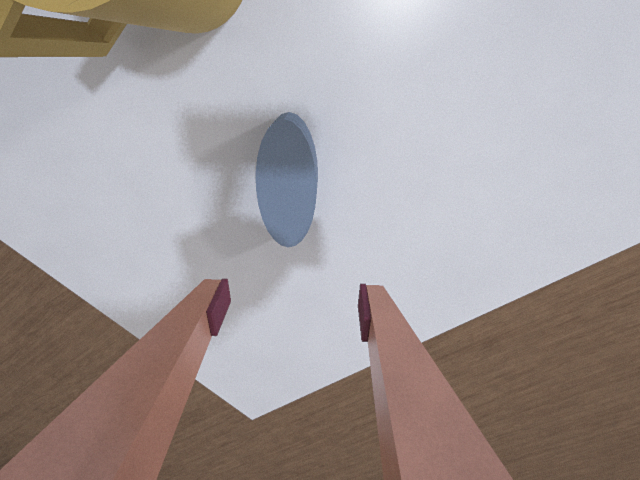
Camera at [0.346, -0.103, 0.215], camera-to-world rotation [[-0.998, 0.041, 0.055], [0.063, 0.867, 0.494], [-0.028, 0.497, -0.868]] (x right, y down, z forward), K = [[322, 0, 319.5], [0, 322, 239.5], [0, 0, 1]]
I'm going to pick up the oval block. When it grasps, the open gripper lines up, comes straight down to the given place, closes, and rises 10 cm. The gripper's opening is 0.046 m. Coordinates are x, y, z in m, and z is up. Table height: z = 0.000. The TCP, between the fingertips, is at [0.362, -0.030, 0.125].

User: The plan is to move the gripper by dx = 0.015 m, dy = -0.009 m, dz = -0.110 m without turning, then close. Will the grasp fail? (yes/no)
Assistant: no
